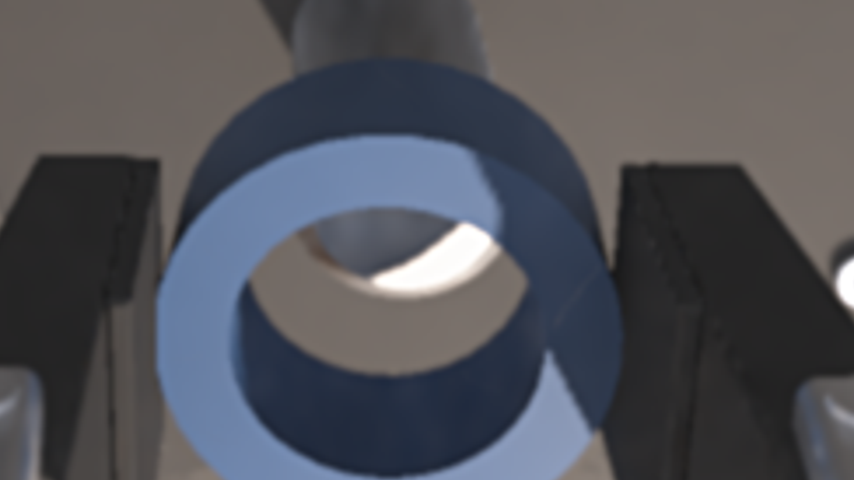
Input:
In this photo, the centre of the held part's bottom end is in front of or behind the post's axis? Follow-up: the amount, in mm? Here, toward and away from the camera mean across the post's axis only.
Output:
0 mm
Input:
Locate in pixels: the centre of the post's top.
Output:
x=405, y=202
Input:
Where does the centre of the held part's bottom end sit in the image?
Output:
x=387, y=251
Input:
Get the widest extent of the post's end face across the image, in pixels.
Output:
189 px
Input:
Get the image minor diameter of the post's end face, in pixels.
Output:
171 px
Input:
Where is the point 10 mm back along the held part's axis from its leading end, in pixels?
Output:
x=387, y=315
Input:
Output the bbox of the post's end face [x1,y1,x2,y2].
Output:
[311, 116, 499, 286]
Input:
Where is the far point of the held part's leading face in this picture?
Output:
x=407, y=428
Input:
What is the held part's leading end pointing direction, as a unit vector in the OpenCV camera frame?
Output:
[0.05, -0.38, 0.92]
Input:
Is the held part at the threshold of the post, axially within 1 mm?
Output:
no
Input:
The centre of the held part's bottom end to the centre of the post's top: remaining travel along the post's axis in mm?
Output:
9 mm
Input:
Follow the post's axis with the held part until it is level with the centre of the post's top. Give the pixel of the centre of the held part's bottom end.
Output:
x=383, y=206
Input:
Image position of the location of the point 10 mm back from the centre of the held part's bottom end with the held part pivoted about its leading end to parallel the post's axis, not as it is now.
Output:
x=393, y=310
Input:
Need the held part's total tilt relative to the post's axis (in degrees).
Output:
3.4°
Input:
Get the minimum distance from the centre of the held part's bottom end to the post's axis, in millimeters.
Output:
2 mm
